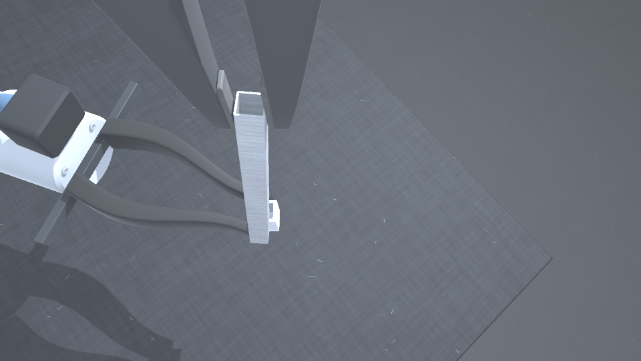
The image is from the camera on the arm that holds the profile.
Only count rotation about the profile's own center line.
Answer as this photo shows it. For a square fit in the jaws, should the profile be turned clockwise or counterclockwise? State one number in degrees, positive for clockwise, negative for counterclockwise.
-1
